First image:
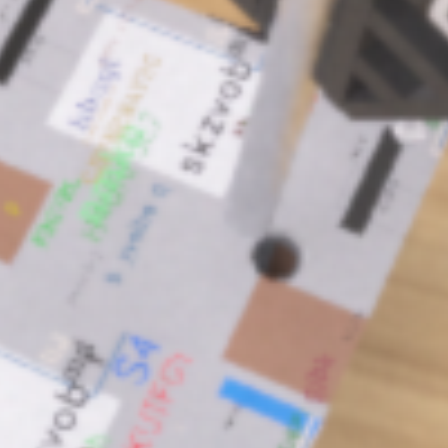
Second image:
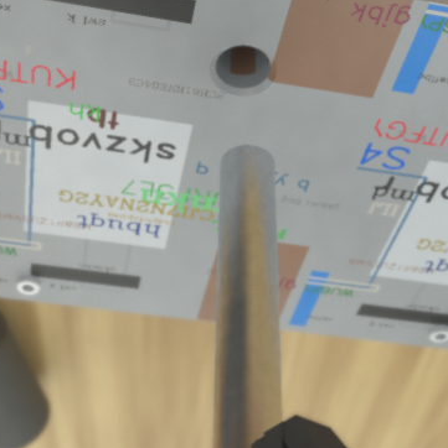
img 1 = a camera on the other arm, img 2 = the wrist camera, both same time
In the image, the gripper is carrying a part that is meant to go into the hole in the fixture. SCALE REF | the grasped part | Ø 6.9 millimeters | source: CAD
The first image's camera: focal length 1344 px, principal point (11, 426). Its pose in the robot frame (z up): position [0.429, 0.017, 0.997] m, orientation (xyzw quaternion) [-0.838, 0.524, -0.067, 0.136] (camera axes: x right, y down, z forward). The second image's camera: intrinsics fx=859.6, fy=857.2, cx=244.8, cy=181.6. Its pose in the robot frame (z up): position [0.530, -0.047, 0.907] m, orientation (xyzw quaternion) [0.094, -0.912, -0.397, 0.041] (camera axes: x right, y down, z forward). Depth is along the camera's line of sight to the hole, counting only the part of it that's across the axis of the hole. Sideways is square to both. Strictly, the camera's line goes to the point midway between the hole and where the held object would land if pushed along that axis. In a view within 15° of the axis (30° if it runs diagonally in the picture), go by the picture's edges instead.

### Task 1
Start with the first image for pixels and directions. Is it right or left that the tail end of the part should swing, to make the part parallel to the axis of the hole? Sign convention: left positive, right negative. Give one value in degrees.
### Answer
0
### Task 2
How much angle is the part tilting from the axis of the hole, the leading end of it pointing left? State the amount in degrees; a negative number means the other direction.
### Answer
0
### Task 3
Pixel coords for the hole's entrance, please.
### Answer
(277, 255)
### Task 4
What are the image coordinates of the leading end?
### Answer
(247, 215)
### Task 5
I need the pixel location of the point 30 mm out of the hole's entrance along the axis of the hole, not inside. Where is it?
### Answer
(317, 151)
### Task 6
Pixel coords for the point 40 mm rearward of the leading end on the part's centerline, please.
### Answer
(299, 47)
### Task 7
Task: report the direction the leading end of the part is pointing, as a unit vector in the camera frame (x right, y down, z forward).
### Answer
[0.03, 0.30, 0.95]
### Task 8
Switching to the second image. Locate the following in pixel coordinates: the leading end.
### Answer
(247, 161)
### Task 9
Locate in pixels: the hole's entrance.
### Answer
(243, 71)
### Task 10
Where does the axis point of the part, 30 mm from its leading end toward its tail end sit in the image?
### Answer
(247, 371)
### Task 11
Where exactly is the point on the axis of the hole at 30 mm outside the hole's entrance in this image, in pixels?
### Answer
(242, 252)
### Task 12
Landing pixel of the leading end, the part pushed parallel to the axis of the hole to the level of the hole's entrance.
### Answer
(247, 104)
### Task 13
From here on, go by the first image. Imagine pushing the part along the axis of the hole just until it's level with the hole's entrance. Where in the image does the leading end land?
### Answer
(237, 249)
